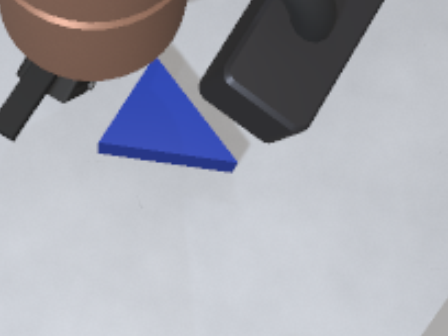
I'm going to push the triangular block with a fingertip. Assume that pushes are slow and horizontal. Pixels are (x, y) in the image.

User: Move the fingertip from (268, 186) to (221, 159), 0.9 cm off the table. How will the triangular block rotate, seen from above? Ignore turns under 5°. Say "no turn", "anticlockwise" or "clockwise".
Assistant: no turn
